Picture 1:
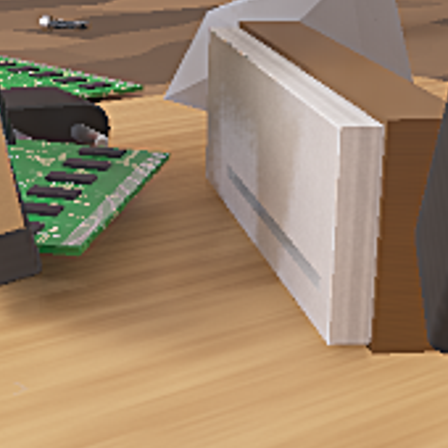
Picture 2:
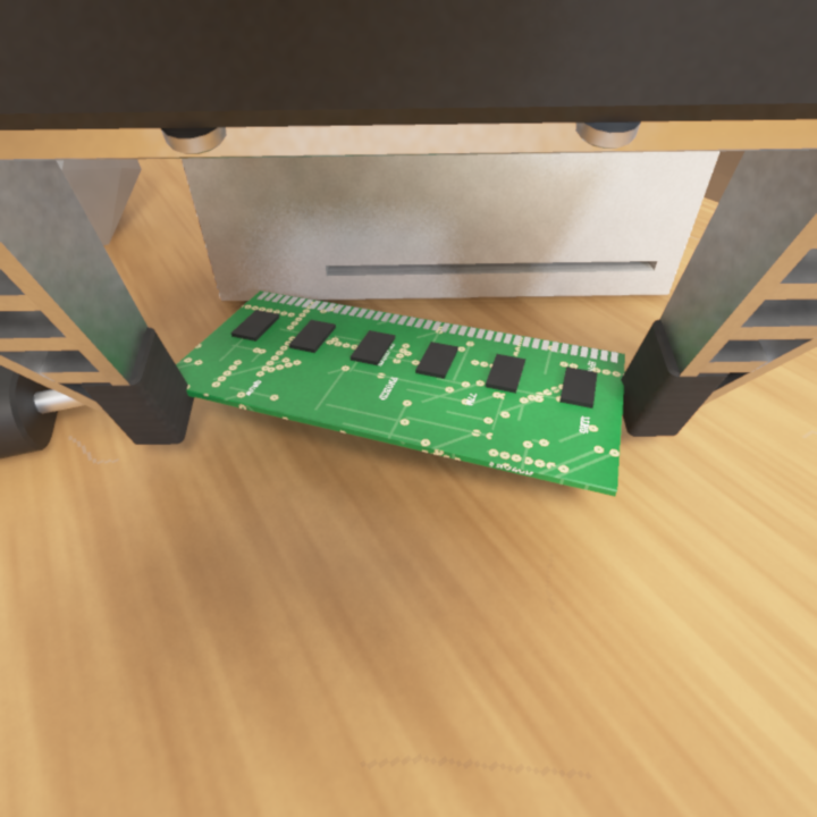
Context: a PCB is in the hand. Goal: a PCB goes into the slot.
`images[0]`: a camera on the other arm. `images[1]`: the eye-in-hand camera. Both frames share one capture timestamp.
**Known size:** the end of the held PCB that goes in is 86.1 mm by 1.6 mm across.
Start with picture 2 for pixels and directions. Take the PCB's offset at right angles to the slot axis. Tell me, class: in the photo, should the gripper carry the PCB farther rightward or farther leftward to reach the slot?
It should carry it farther rightward.

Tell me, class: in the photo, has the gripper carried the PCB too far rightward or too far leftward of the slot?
It has carried it too far leftward.

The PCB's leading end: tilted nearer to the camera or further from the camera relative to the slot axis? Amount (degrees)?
further, 6°

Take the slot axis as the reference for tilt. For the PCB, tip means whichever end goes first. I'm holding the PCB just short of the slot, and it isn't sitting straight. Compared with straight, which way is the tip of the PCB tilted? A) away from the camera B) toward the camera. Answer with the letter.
A

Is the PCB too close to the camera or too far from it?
Too close

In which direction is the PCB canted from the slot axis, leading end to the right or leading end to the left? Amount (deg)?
right, 19°

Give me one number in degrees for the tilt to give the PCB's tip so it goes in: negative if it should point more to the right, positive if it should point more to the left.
+19°

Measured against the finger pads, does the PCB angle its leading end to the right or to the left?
right

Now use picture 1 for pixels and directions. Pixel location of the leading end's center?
(131, 197)

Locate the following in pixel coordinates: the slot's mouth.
(267, 219)

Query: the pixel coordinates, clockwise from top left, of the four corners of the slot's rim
(228, 164), (319, 275), (318, 291), (228, 177)

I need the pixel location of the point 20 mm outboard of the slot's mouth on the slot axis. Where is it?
(170, 221)

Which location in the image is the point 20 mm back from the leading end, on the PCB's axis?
(41, 188)

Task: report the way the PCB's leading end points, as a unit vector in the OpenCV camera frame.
[0.98, 0.10, -0.16]

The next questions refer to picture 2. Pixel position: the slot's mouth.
(491, 268)

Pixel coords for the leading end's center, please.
(426, 322)

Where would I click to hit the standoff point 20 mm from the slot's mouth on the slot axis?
(502, 308)

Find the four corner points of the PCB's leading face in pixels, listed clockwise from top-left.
(267, 291), (615, 351), (613, 357), (268, 297)

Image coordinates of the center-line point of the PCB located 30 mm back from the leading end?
(379, 401)

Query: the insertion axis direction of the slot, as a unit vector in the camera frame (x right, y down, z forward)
[-0.01, -0.67, 0.74]

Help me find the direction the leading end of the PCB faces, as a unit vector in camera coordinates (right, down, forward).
[0.32, -0.62, 0.72]

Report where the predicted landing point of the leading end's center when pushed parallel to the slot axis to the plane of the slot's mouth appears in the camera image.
(423, 267)

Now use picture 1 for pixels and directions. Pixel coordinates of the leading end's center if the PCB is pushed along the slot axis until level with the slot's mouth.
(249, 195)

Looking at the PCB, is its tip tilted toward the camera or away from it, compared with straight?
toward

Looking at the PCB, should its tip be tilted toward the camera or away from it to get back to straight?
away

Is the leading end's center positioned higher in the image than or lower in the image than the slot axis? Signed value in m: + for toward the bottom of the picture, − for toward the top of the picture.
-0.0051
